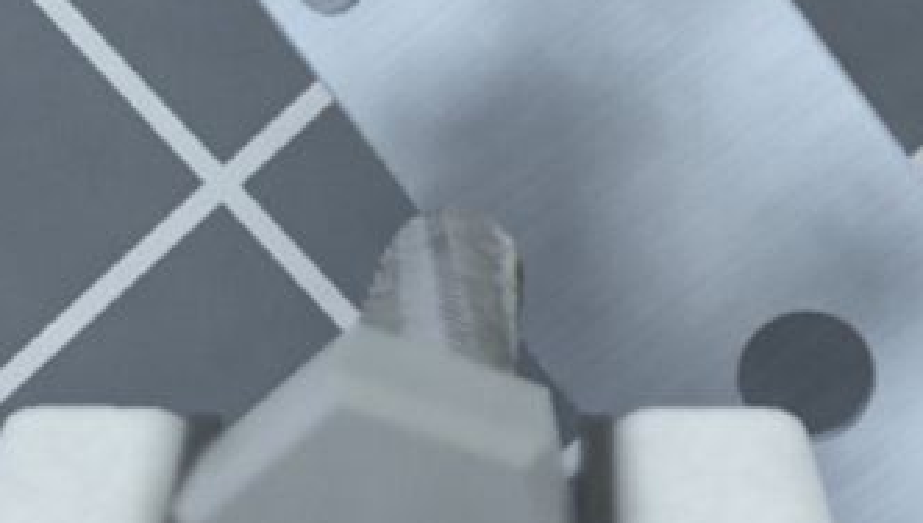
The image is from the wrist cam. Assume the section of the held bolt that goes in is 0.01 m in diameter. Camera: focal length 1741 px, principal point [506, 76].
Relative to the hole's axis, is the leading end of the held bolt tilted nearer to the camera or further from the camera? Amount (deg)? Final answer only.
1° further
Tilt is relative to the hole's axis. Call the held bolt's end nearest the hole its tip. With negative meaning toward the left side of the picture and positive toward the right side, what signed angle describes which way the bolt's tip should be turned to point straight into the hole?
+2°
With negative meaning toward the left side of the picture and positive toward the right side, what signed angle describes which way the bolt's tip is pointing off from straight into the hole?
-2°
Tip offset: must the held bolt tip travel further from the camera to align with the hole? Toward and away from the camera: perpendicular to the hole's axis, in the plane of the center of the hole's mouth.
Yes
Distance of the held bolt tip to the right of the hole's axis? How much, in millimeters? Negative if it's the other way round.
-25.1
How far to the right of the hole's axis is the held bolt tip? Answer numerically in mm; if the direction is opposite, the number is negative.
-25.1
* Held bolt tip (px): [452, 274]
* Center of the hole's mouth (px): [806, 377]
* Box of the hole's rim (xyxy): [736, 310, 876, 443]
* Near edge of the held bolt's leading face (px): [449, 207]
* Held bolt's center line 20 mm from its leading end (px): [433, 356]
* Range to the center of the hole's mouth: 13.3 cm
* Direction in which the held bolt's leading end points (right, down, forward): [0.03, -0.13, 0.99]
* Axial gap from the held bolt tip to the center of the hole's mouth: 6.9 mm
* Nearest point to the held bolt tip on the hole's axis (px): [816, 409]
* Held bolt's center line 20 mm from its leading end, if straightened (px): [421, 364]
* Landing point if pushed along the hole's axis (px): [461, 249]
